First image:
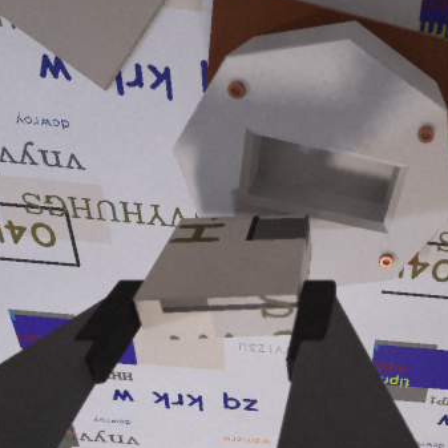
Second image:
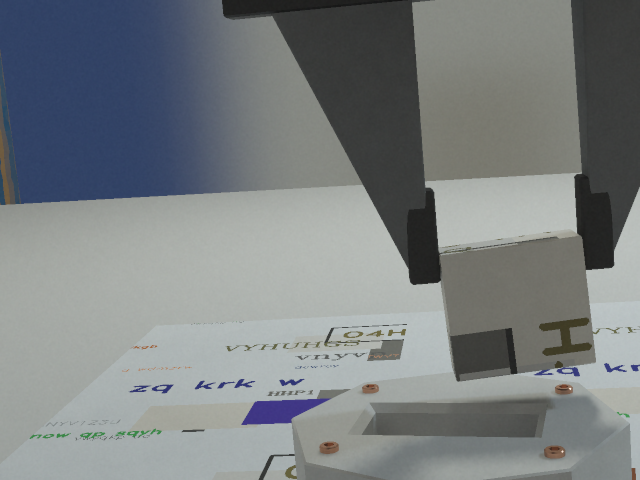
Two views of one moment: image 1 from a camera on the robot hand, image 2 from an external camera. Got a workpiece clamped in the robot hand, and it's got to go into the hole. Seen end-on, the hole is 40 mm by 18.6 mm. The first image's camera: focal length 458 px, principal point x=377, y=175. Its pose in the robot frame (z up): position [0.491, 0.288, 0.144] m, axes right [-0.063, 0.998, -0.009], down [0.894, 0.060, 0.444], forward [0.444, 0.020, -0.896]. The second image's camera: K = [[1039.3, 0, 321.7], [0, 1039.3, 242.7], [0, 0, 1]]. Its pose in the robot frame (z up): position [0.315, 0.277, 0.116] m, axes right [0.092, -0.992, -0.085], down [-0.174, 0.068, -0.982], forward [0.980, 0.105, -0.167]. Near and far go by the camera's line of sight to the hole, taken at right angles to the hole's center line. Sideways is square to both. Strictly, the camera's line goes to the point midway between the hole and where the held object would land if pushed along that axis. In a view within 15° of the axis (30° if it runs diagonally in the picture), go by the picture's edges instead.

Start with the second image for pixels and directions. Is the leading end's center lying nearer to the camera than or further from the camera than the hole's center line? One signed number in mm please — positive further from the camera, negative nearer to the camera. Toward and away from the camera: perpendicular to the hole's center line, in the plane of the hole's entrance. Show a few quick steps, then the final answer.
The second image: leading end at x=522, y=366, hole at x=449, y=418
The first image: leading end at x=248, y=234, hole at x=321, y=184
Let g be the gap along the axis, d the offset away from the second image's camera, and s the offset to the right in the second image
s ≈ 18.0 mm
In the second image it looks 11.7 mm out along the axis: 0.94 g + 0.34 d - 0.01 s = 11.7
In the first image it looks 17.9 mm out along the axis: 0.48 g + 0.87 d + 0.15 s = 17.9
Solving: g = 7.9 mm, d = 13.1 mm
Answer: +13.1
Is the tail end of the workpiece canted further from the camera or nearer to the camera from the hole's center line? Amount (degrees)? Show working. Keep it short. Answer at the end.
Leading end at x=522, y=366
30 mm back along its center line: x=507, y=245
If it were straight, that would be at x=515, y=245
The difference has a component of 0.2 px further from the camera
At about 0.77 px/mm, that's 0.2 / 0.77 = 0.3 mm
Its tail end leans asin(0.3 / 30) = 1° that way, so its leading end points nearer to the camera
Answer: Further, 1 deg
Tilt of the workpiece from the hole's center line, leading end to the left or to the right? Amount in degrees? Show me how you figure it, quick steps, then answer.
Leading end at x=522, y=366
30 mm back along its center line: x=507, y=245
If it were straight, that would be at x=515, y=245
The difference has a component of 8.4 px to the left
At about 4.26 px/mm, that's 8.4 / 4.26 = 2.0 mm
Its tail end leans asin(2.0 / 30) = 4° that way, so its leading end points to the right
Answer: Right, 4 deg
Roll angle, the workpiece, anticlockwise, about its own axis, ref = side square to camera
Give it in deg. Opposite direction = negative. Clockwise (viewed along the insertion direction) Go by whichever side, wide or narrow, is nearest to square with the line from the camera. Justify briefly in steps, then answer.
Across its leading end, its midline runs from x=454, y=375 to x=590, y=356
Square to the camera, that would run from x=454, y=373 to x=592, y=359
So it's rolled about 7° anticlockwise
Answer: +7
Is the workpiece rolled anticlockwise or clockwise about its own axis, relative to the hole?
Anticlockwise
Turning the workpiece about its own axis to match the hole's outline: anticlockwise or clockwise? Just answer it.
Clockwise
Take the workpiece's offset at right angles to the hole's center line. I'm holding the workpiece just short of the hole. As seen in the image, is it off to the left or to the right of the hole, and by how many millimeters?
To the right, 18.0 mm
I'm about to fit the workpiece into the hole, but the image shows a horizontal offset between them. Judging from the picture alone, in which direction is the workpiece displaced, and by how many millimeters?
Right, 18.0 mm.
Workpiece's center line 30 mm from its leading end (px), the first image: x=221, y=315
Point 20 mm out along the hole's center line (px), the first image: x=311, y=223
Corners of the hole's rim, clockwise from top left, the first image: x=252, y=136, x=400, y=170, x=383, y=226, x=244, y=197
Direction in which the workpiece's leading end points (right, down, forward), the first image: [-0.06, -0.46, 0.89]
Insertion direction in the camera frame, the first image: [0.01, -0.44, 0.90]
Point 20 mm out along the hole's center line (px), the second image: x=443, y=336
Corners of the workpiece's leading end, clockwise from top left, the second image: x=452, y=368, x=585, y=350, x=596, y=363, x=456, y=382
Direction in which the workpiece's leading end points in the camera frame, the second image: [0.15, 0.98, 0.15]
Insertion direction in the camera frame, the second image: [0.08, 0.98, 0.17]
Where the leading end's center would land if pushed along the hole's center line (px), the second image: x=524, y=397
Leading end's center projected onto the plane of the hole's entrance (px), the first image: x=256, y=218
